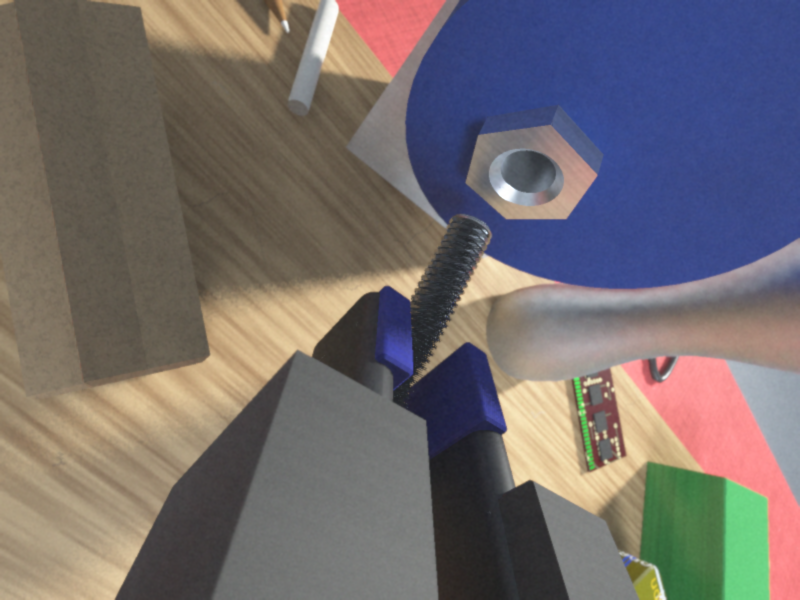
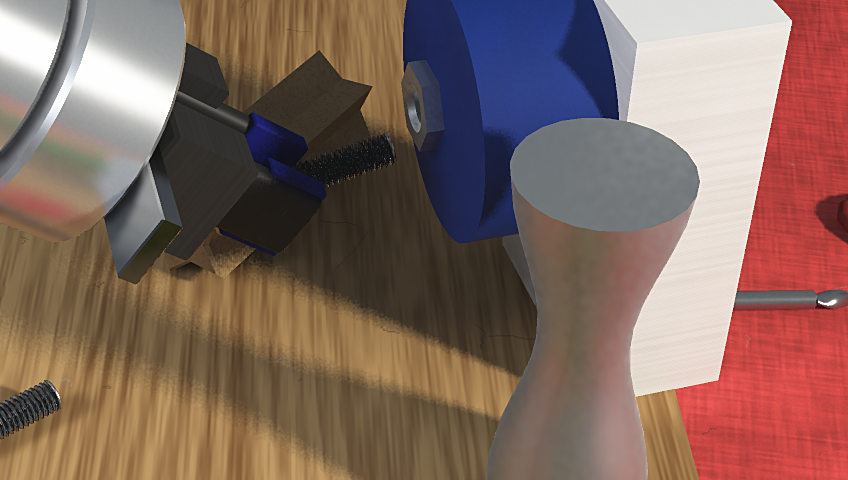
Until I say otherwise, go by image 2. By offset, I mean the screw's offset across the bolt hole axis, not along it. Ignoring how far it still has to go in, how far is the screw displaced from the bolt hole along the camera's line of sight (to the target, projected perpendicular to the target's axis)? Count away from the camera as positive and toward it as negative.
+7.5 mm
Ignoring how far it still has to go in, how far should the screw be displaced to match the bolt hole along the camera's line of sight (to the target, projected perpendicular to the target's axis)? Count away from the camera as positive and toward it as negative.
-7.5 mm
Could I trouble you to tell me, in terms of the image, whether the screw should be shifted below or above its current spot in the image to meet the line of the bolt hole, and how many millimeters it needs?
Above, 10.4 mm
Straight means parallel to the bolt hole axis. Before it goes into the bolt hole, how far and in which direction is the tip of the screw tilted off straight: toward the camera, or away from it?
4° toward the camera
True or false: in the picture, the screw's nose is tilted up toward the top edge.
True
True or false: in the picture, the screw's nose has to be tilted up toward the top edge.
False
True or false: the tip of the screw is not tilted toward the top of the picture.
False
